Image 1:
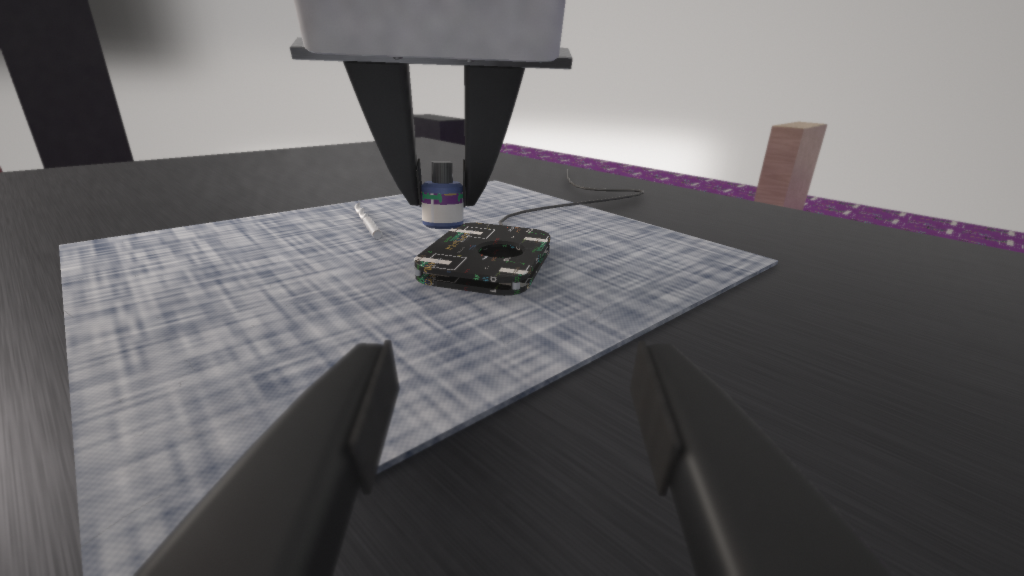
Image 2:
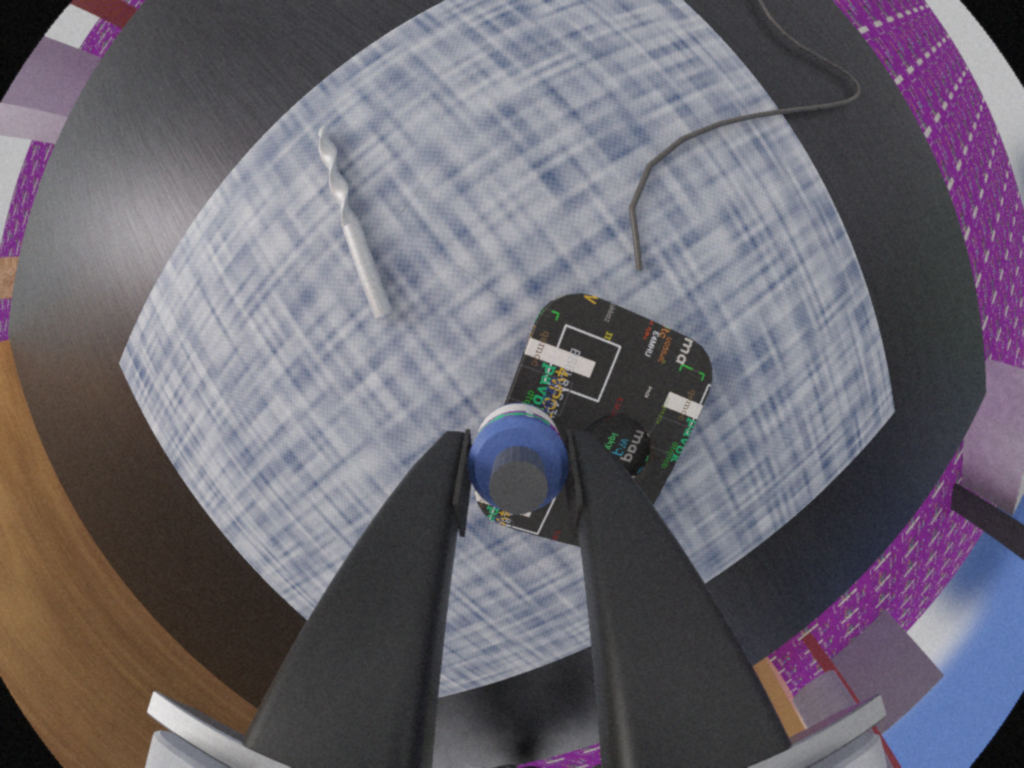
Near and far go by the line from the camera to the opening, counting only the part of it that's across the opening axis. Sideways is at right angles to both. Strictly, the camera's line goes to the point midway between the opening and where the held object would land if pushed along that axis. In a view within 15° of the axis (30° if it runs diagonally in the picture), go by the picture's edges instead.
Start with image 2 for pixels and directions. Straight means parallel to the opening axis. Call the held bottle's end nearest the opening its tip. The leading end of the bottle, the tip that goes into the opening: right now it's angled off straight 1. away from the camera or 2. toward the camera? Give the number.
1

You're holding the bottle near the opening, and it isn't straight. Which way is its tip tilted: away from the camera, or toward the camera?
away

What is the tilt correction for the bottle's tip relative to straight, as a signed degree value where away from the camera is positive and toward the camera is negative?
-6°

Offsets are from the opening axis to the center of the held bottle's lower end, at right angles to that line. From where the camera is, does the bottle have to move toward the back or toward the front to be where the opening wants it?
back

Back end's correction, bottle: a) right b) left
b

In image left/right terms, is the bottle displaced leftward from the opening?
Yes

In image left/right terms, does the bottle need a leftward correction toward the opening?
No
